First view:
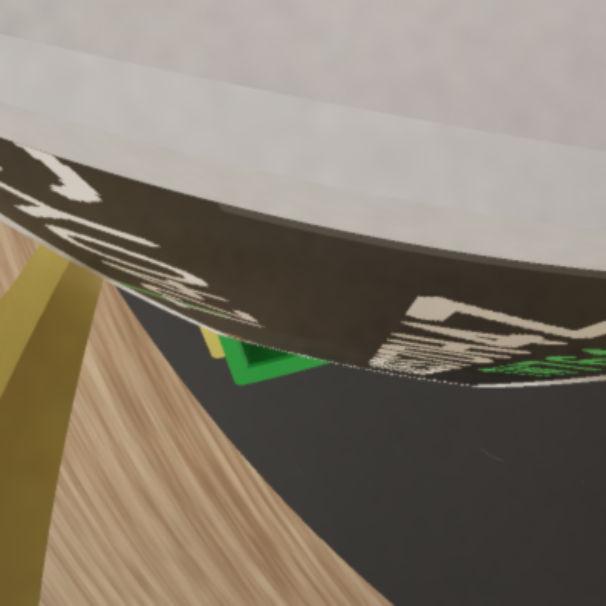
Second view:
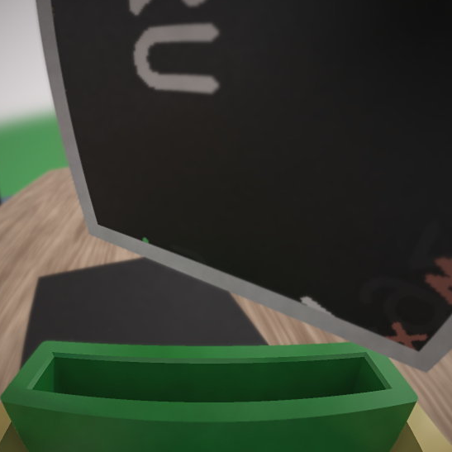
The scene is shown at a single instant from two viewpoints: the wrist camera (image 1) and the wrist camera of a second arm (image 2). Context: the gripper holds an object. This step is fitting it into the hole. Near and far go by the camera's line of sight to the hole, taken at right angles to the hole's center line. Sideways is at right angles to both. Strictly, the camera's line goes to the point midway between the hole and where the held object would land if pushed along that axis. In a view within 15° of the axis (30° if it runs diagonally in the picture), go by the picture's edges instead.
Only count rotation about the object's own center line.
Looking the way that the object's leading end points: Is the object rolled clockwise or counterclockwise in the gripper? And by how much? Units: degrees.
clockwise, 10 deg
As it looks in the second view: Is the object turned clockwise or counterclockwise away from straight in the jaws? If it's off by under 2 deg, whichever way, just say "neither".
clockwise
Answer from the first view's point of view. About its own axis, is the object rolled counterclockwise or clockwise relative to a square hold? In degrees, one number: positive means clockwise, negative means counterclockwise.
10
